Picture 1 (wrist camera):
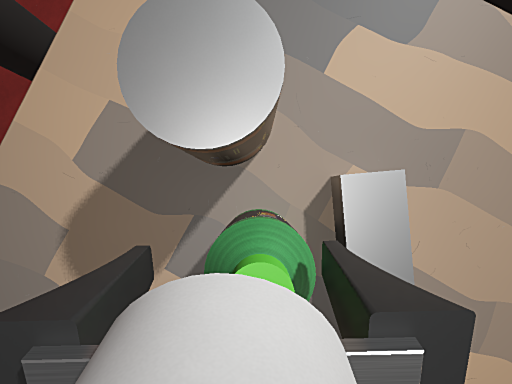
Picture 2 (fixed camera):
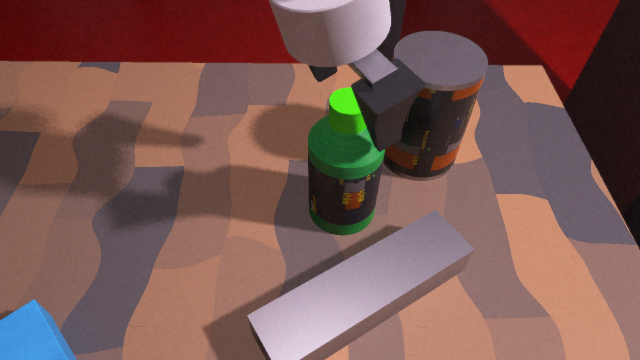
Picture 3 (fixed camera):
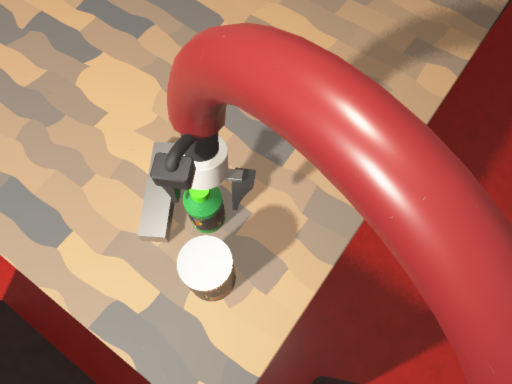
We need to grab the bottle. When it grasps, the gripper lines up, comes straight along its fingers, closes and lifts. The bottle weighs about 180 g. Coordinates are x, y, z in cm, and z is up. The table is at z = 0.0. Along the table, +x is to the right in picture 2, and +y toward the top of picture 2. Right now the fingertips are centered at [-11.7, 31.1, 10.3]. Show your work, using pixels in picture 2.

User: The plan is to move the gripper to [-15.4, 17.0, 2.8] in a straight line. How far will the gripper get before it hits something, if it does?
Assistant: Path of the gripper's tip: [354, 106] to [300, 337]
Height above the table: 10.3 cm to 2.8 cm
After 3.7 cm, a finger hits the bottle at [320, 119].
Answer: About 3.7 cm
